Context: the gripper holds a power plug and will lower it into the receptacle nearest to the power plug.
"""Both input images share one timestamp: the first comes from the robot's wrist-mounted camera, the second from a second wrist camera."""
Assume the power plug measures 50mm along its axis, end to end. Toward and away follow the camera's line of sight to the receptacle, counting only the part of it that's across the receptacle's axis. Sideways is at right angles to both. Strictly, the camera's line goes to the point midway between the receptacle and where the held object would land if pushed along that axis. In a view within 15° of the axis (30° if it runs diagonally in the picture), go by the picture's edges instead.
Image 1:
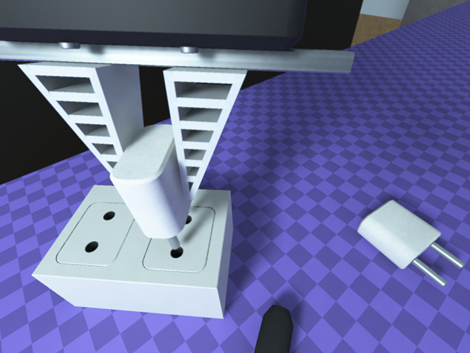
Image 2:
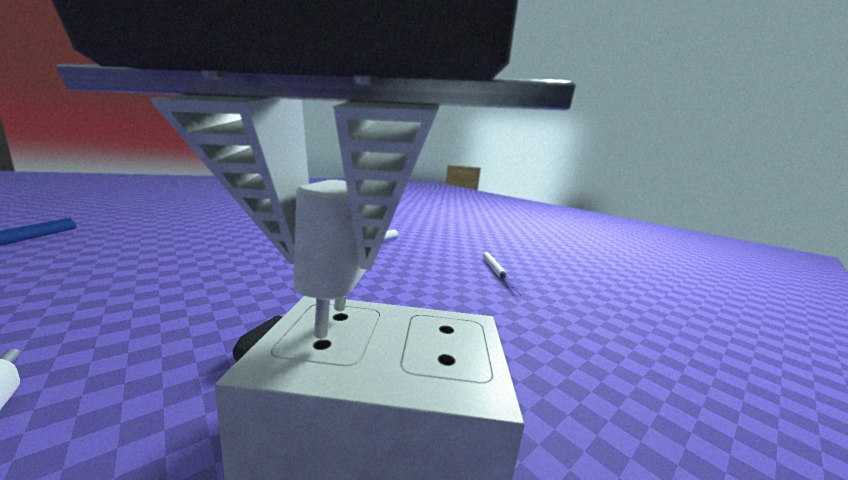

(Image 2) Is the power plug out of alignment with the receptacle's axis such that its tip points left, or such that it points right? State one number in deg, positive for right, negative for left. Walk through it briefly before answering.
Tip at [331, 321]
50 mm back along its center line: [340, 186]
If it were straight, that would be at [332, 185]
The difference has a component of 8.1 px right
At about 3.19 px/mm, that's 8.1 / 3.19 = 2.5 mm
Its top leans asin(2.5 / 50) = 3° that way, so its tip points left
Final answer: -3
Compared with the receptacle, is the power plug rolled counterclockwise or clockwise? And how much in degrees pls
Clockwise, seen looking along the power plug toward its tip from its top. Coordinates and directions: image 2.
0°
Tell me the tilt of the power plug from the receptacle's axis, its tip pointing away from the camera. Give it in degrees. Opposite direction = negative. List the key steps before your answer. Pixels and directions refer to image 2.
If it were straight, the power plug would be seen about 59° from end-on
It's seen about 58° from end-on
Its top leans 59 - 58 = 1° towards the camera, so its tip points away from the camera
Final answer: 1
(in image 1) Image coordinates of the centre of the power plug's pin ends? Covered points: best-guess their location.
[180, 228]
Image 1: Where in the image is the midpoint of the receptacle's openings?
[181, 235]
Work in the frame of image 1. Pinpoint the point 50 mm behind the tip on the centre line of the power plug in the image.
[147, 148]
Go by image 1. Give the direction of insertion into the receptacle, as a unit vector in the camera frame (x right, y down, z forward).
[0.03, 0.72, 0.69]
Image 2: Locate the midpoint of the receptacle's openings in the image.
[332, 329]
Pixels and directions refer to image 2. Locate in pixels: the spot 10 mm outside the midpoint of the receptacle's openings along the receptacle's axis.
[332, 305]
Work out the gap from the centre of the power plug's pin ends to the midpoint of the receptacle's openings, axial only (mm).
4.0 mm
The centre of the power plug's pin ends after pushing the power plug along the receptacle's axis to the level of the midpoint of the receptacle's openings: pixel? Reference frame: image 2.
[330, 331]
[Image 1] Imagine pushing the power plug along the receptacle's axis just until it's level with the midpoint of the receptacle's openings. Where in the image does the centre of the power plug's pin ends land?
[182, 233]
